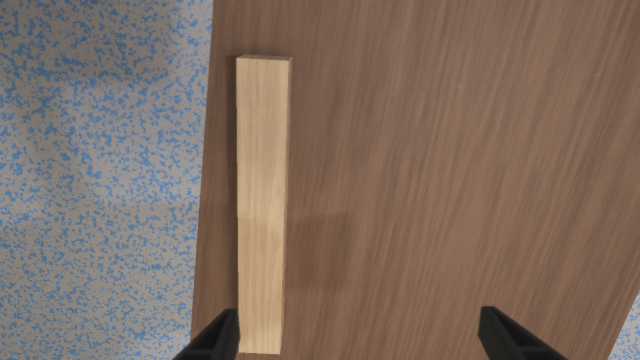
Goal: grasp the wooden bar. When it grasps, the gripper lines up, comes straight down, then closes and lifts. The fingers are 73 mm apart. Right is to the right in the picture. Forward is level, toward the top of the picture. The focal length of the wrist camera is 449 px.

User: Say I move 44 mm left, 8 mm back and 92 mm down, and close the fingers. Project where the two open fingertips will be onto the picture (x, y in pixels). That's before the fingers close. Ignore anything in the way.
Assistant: [184, 219] and [329, 217]

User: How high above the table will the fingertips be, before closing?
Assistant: 19 mm

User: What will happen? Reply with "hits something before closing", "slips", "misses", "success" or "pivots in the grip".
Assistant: success
